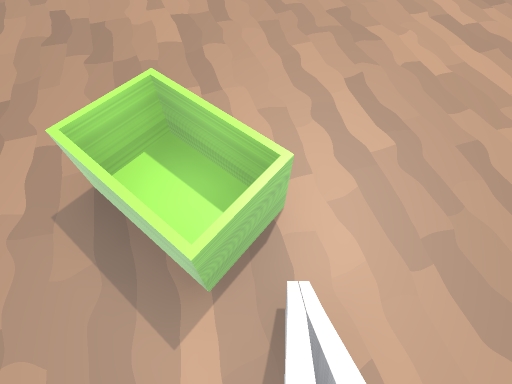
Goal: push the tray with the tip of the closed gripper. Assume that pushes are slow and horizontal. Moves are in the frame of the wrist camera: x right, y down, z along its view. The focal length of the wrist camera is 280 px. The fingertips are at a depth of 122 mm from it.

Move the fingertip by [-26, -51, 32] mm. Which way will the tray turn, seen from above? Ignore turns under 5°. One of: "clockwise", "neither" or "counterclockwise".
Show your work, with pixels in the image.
The push goes from [297, 300] to [240, 184].
In the image, it goes mostly up.
The center of mass is at [180, 178]. Projected to the push's height, it's at [183, 187].
The push's line passes right of the center of mass.
Pushing up, right of the center of mass, turns it counterclockwise.
Answer: counterclockwise

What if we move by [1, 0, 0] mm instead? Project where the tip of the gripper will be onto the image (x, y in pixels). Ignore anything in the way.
[299, 300]

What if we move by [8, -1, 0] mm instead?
[314, 299]

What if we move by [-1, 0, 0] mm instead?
[294, 300]

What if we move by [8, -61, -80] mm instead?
[429, 99]
